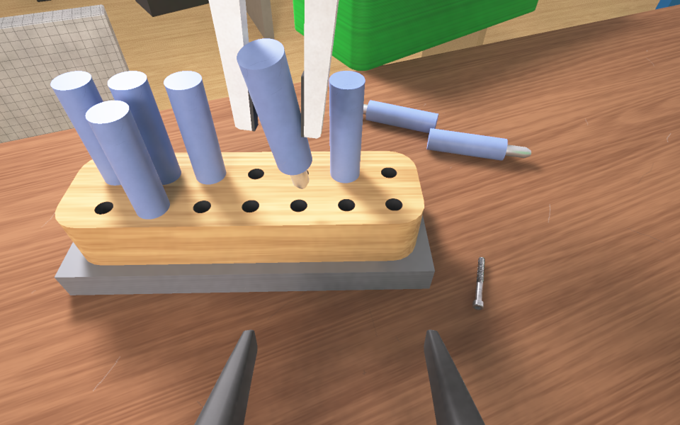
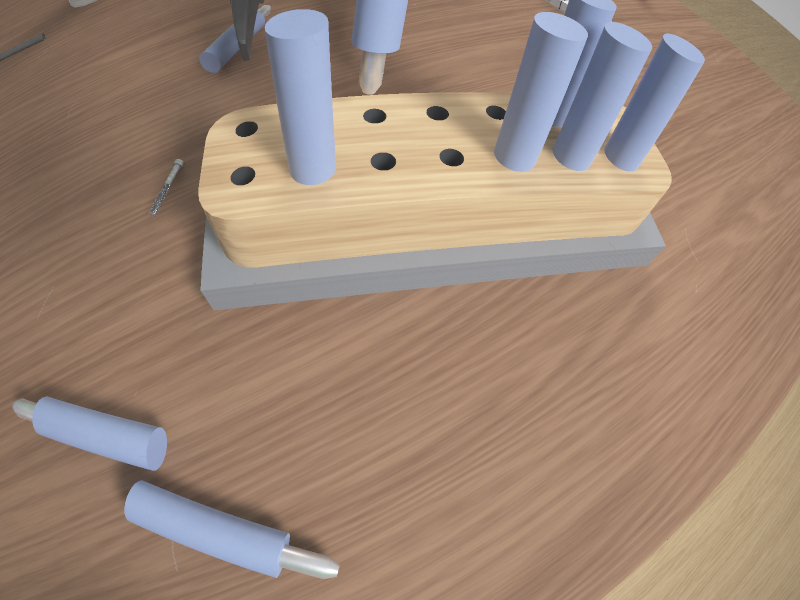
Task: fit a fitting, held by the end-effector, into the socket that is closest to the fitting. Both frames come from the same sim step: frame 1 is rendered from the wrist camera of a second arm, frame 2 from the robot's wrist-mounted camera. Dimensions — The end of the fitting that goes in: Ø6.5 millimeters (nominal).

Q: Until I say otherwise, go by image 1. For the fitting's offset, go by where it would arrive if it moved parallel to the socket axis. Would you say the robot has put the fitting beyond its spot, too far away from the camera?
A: Yes

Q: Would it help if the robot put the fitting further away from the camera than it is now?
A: No

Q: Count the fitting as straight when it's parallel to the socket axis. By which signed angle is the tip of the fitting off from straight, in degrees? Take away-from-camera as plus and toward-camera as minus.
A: +9°

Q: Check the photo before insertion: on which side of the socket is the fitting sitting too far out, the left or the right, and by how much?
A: The right, 2 mm

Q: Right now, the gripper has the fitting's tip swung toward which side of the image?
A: Right

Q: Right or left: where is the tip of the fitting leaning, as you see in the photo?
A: right
